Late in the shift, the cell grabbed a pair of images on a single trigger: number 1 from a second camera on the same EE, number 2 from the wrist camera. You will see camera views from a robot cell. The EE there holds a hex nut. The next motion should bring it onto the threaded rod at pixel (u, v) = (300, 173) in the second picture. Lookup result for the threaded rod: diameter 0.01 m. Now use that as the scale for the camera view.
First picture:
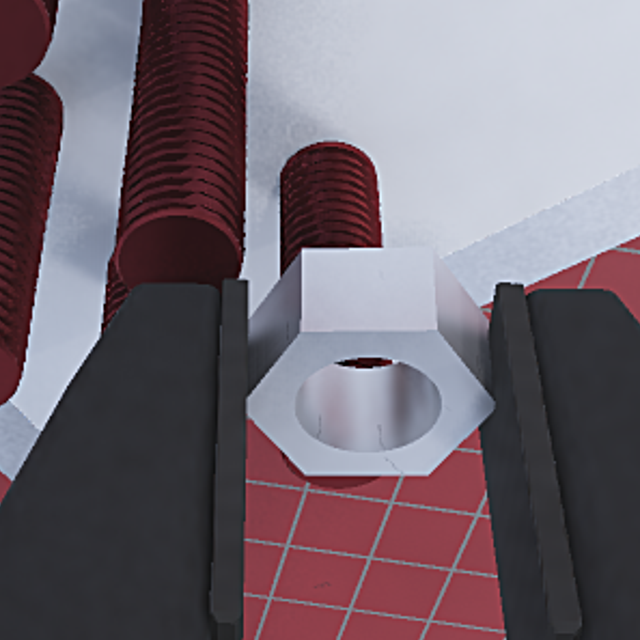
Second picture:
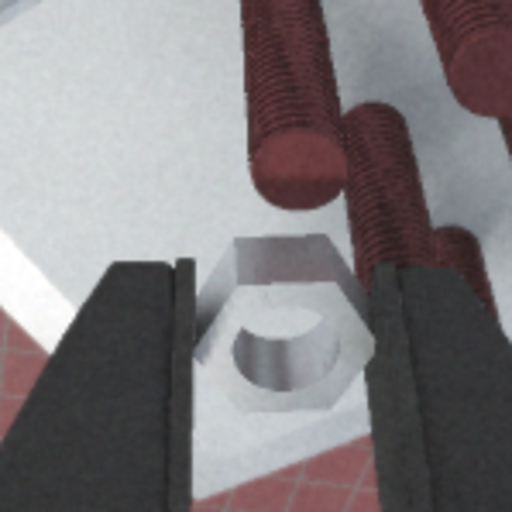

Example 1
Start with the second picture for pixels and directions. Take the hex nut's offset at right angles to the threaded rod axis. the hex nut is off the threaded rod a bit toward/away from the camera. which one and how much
away, 14.9 mm

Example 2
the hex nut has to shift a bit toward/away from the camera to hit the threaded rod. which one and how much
toward, 14.9 mm

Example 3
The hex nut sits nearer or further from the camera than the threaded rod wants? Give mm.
Further, 14.9 mm.

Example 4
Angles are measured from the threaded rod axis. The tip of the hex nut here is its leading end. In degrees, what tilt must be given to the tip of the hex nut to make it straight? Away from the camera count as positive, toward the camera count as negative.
-5.1°

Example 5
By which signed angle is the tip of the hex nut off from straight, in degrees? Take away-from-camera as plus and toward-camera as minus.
+5.1°

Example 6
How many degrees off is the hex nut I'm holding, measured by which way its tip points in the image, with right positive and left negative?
-1.8°

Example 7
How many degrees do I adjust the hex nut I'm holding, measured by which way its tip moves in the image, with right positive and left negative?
1.8°

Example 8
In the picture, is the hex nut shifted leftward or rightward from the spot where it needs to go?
It's shifted leftward.

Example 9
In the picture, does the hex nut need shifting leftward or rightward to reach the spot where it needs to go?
It needs shifting rightward.
